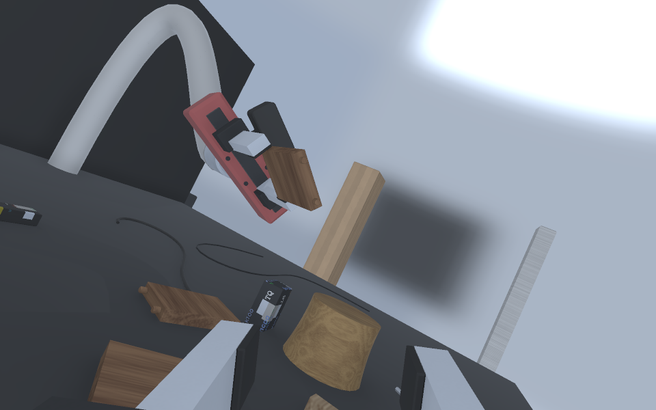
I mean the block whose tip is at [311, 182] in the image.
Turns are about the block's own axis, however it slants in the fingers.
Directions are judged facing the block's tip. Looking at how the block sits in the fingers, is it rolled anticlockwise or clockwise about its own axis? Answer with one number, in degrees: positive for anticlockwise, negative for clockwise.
-15

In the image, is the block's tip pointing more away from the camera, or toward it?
toward

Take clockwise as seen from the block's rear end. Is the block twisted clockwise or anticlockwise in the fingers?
anticlockwise

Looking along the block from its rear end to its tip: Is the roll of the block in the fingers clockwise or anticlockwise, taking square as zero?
anticlockwise
